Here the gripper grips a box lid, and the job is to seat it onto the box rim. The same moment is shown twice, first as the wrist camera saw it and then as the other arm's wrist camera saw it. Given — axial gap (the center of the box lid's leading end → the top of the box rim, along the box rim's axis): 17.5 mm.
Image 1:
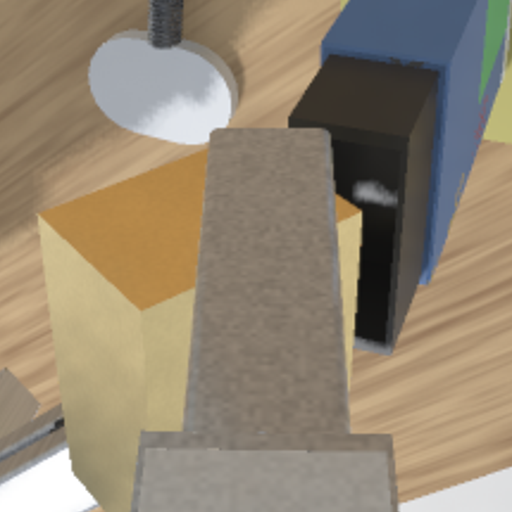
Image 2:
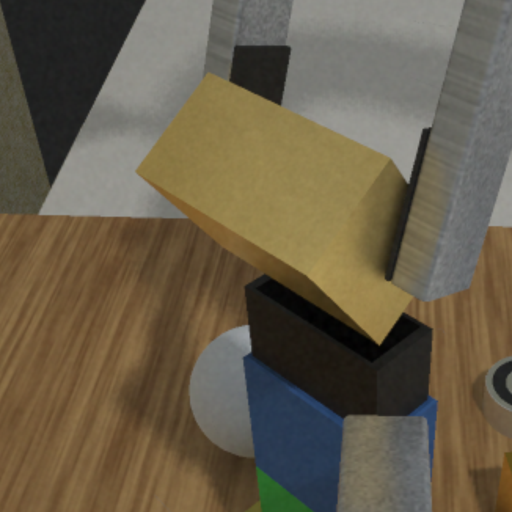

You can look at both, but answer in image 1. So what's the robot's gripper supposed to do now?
Swing the box lid's back end 32 deg to the right and 12 deg nearer to the camera, pivoting on its leading end. Shift the box lid 1.5 mm to the right. Then push it straight on.
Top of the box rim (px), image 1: [342, 243]
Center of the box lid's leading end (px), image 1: [298, 309]
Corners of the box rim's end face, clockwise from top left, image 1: [288, 116], [409, 137], [391, 356], [285, 333]
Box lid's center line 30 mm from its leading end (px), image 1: [119, 395]
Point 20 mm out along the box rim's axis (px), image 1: [304, 321]
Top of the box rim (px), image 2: [335, 306]
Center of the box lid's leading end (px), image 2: [329, 246]
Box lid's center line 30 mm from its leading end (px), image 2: [261, 173]
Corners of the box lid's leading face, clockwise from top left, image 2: [285, 161], [449, 246], [380, 345], [223, 247]
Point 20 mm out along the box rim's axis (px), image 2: [334, 233]
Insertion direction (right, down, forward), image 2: [0.01, 0.75, 0.67]
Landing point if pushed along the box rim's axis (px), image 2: [331, 310]
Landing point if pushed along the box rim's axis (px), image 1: [332, 242]
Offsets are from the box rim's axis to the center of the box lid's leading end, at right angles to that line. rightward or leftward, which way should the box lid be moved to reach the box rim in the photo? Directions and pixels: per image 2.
rightward
